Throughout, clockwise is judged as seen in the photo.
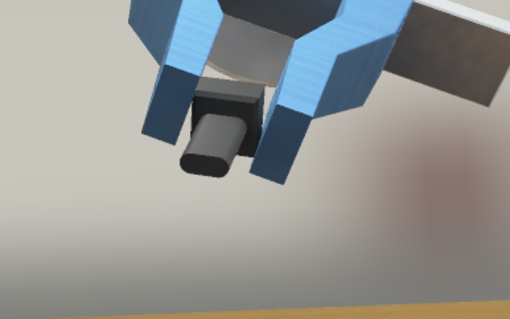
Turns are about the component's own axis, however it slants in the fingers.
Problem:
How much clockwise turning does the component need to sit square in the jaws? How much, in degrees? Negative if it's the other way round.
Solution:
16
